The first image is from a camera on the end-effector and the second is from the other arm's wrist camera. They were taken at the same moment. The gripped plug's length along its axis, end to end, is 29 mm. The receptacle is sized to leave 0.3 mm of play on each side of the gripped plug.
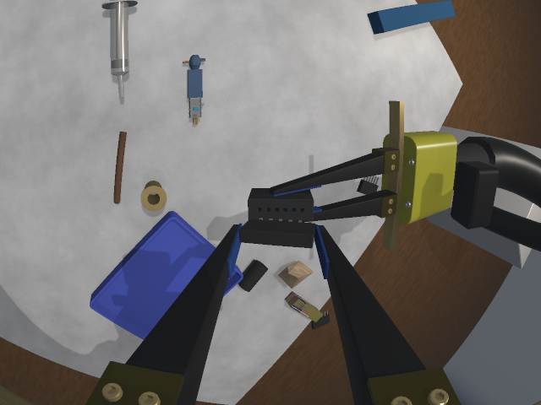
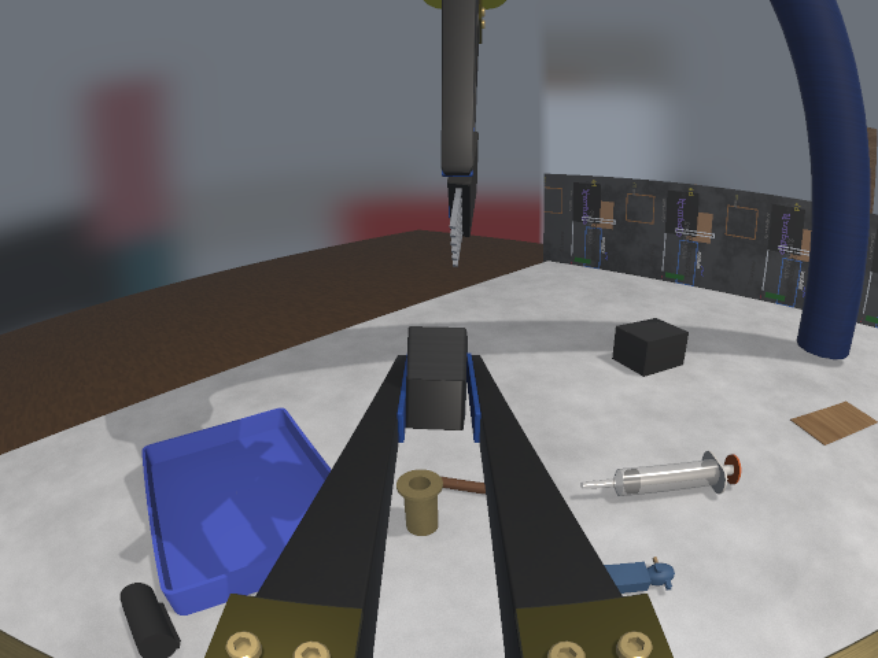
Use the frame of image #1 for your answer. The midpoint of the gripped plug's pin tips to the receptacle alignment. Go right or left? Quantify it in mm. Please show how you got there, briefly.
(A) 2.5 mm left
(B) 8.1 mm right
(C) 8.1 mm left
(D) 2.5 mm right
Leading end at [285, 220], receptacle at [280, 210]
Gap along the axis ≈ 23.2 mm
Pushed straight in, it lands at [284, 206]
Its miss has a component of 4.2 px right
Scale that way ≈ 1.69 px/mm
Offset = 4.2 / 1.69 = 2.5 mm
=> A

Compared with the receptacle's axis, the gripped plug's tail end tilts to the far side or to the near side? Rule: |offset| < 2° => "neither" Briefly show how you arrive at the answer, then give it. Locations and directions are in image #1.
Leading end at [285, 220]
20 mm back along its center line: [278, 232]
If it were straight, that would be at [286, 237]
The difference has a component of 4.8 px to the near side
At about 2.01 px/mm, that's 4.8 / 2.01 = 2.4 mm
Its tail end leans asin(2.4 / 20) = 7° that way, so its leading end points to the far side
=> near side

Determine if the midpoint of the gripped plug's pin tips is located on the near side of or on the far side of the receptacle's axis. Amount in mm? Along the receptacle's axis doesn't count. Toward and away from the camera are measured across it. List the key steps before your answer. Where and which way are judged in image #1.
Image #1: leading end at [285, 220], receptacle at [280, 210]
Image #2: leading end at [453, 248], receptacle at [442, 332]
Let g be the gap along the axis, d the offset away from image #1's camera, and s the offset to the right in image #1
s ≈ 2.5 mm
In image #1 it looks 5.5 mm out along the axis: 0.34 g + 0.94 d - 0.02 s = 5.5
In image #2 it looks 23.3 mm out along the axis: 1.0 g + 0.07 s = 23.3
Solving: g = 23.1 mm, d = -2.5 mm
=> near side, 2.5 mm

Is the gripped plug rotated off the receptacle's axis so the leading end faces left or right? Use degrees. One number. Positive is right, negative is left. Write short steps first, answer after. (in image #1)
Leading end at [285, 220]
20 mm back along its center line: [278, 232]
If it were straight, that would be at [286, 237]
The difference has a component of 7.4 px left
At about 2.23 px/mm, that's 7.4 / 2.23 = 3.3 mm
Its tail end leans asin(3.3 / 20) = 9° that way, so its leading end points right
=> 9

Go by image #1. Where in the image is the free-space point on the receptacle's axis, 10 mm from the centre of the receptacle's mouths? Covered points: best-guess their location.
[280, 216]

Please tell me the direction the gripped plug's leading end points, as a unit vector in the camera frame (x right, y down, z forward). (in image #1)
[0.20, -0.20, 0.96]

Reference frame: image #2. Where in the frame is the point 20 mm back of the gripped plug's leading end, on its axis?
[463, 187]

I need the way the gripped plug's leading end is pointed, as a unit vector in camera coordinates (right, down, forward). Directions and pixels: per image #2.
[-0.16, 0.96, -0.24]

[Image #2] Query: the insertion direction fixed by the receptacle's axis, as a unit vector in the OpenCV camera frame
[-0.03, 1.00, -0.08]

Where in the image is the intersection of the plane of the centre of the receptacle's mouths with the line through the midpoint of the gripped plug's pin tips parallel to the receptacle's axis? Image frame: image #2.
[451, 332]
